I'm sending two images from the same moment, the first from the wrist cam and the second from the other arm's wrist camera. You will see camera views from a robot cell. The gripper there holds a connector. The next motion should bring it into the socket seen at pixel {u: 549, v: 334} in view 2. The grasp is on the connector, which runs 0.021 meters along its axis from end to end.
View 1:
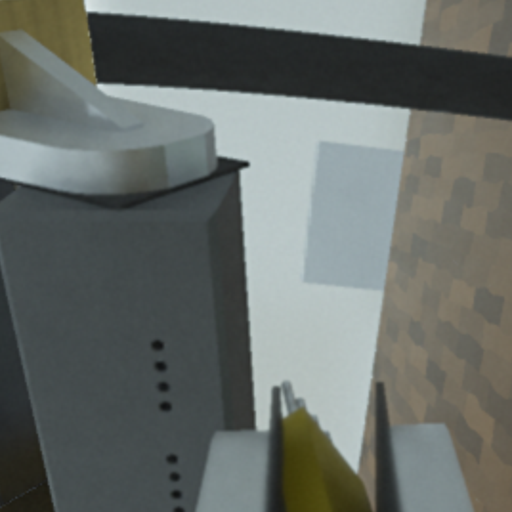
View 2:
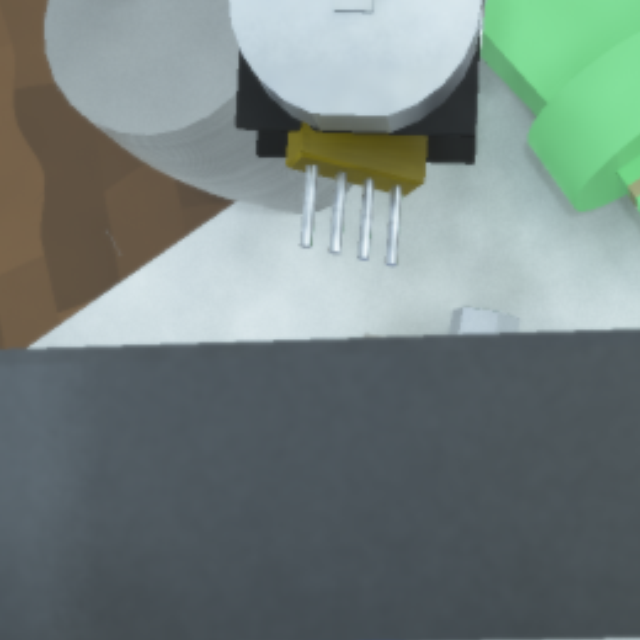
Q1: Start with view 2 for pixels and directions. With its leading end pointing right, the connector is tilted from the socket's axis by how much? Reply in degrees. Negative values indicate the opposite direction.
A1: -5
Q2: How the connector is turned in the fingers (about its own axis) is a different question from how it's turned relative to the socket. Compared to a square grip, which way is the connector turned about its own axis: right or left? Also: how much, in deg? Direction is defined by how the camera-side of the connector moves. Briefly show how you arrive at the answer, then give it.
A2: Across its leading end, its midline runs from (300,245) to (395,265)
Square in the fingers, that would run from (297,253) to (400,258)
So it's rolled about 28° right
Answer: Right, 28°
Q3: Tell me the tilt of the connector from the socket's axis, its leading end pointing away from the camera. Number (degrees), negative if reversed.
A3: -13
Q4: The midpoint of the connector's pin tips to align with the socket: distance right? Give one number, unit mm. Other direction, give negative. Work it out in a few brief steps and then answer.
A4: Leading end at (349,255), socket at (549,334)
Gap along the axis ≈ 7.1 mm
Pushed straight in, it lands at (352,342)
Its miss has a component of 195.3 px left
Scale that way ≈ 13.44 px/mm
Offset = 195.3 / 13.44 = 14.5 mm
Answer: +14.5
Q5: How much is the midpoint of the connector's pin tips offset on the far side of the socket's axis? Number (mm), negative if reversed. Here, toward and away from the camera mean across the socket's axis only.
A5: +17.1
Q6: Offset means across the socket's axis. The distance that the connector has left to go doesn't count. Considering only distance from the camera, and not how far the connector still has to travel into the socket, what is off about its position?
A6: It is too far from the camera
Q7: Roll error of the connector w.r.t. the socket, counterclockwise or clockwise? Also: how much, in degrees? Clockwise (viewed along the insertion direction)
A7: Counterclockwise, 30°
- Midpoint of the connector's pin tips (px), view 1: (306,410)
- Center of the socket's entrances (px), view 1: (175,486)
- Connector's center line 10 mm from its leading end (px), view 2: (358,142)
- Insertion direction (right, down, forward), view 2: [0.03, 1.00, 0.02]
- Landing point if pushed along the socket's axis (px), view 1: (311,375)
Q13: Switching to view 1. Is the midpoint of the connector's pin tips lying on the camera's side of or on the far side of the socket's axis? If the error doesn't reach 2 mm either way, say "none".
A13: Camera's side
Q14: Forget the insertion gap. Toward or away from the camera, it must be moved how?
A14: Away from the camera
